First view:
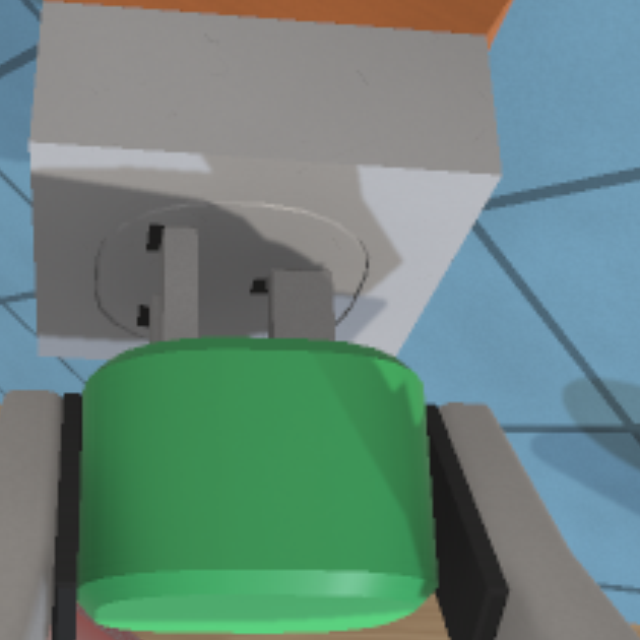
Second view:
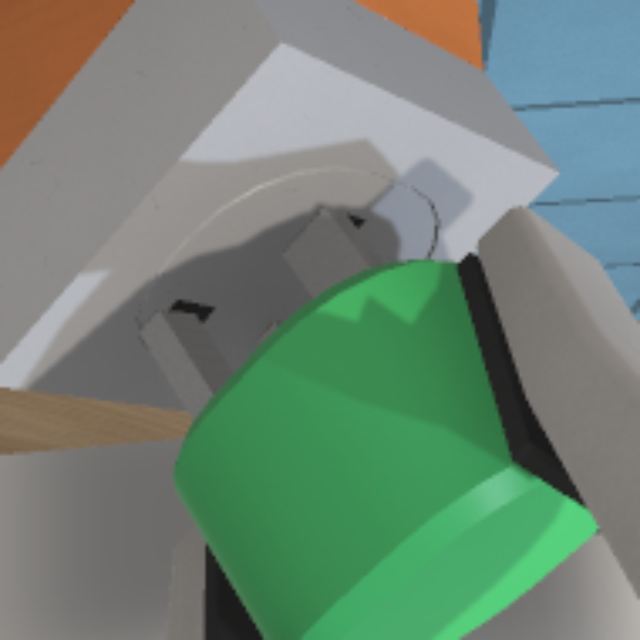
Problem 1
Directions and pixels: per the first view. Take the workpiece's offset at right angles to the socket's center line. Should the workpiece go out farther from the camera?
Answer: Yes

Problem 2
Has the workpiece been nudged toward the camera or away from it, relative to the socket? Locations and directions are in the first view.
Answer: Toward it

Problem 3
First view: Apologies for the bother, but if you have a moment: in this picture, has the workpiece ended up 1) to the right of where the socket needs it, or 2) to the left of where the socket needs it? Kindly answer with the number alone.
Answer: 1

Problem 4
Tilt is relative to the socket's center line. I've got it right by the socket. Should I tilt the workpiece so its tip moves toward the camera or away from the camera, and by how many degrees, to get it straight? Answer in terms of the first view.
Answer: Tip away from the camera, 6.7°
